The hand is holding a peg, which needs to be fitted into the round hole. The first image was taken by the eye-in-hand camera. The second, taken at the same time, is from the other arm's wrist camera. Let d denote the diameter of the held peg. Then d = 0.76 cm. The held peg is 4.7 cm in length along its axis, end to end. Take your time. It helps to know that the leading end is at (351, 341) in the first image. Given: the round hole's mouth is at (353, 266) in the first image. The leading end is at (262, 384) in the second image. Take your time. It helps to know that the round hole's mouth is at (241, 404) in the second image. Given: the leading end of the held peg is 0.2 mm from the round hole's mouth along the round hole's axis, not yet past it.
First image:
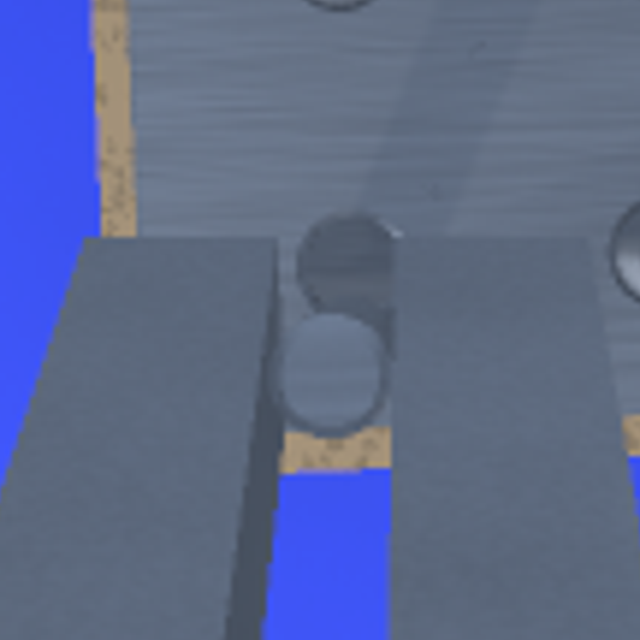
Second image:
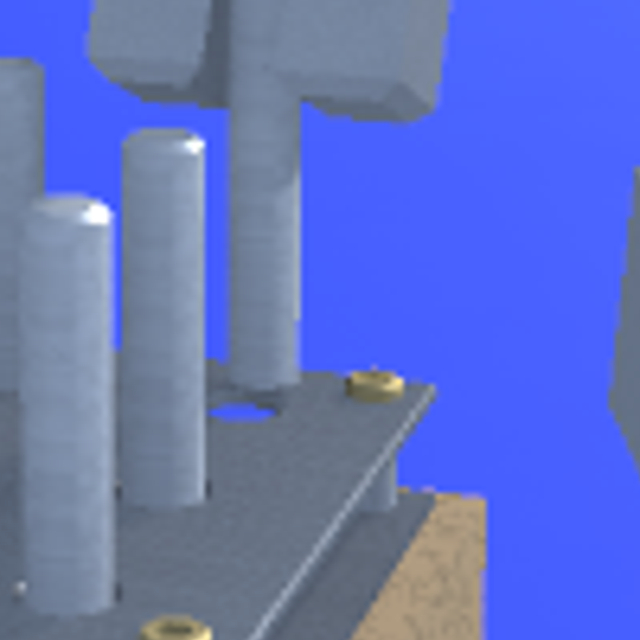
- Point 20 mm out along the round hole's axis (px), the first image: (346, 270)
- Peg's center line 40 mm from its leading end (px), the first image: (334, 370)
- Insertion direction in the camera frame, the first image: [-0.01, 0.00, 1.00]
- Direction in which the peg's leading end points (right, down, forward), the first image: [-0.01, 0.00, 1.00]
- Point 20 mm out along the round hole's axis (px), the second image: (242, 217)
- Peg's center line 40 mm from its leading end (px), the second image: (266, 12)
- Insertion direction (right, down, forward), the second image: [0.01, 0.97, 0.25]
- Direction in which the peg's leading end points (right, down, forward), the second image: [0.01, 0.97, 0.25]
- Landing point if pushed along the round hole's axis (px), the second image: (262, 386)
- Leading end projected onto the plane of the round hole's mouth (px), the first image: (351, 341)
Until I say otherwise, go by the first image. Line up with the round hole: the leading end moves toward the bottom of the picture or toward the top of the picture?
Up
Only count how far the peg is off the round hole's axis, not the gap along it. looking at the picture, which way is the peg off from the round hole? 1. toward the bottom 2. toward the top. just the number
1
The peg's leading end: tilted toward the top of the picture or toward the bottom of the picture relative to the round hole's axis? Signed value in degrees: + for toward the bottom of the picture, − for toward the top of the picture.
0
